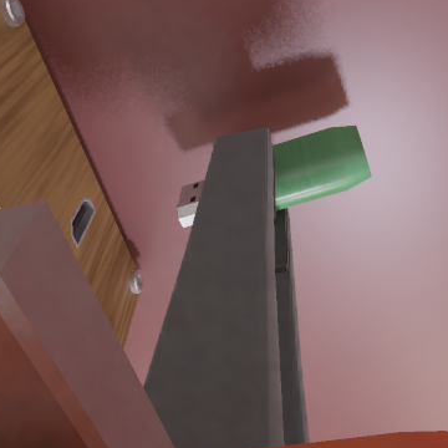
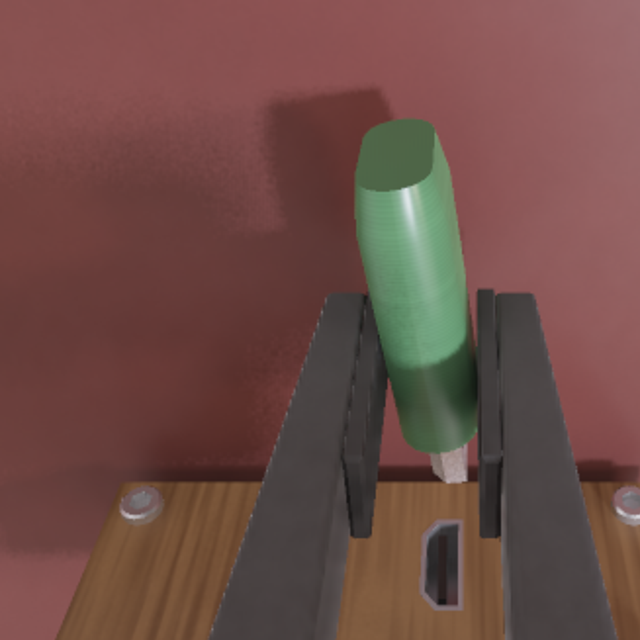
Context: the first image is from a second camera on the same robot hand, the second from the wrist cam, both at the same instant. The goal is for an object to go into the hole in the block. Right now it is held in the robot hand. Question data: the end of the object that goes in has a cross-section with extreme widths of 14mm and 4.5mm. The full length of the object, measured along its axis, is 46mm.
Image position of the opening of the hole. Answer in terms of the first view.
[82, 218]
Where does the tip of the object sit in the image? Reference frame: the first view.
[182, 204]
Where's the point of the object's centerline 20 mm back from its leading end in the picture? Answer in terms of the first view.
[257, 181]
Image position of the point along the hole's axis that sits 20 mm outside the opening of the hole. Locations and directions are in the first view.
[157, 205]
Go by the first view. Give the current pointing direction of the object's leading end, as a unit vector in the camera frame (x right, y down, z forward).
[-0.94, 0.28, 0.18]
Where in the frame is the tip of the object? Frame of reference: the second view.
[450, 444]
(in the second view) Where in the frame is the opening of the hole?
[442, 562]
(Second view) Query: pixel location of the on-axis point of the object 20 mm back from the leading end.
[430, 335]
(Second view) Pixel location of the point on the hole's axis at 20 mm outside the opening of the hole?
[440, 477]
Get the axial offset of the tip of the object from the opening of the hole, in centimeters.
2.58
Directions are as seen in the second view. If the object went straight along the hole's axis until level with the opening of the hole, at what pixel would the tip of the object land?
[452, 557]
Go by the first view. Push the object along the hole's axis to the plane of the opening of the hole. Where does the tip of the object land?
[85, 221]
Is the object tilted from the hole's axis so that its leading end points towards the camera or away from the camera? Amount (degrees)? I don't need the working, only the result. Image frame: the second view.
1° towards
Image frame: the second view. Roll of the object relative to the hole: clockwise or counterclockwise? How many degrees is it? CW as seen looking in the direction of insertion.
0°
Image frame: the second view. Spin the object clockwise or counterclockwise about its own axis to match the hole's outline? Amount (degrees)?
0°
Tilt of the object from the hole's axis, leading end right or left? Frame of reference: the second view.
right
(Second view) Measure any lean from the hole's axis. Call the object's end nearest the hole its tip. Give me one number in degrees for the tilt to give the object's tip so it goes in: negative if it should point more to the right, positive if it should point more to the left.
+7°
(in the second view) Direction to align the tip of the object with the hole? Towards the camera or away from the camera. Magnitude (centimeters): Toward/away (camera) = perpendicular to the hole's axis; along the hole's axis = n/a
0.08 cm towards
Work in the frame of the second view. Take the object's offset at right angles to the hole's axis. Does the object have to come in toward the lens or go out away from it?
in
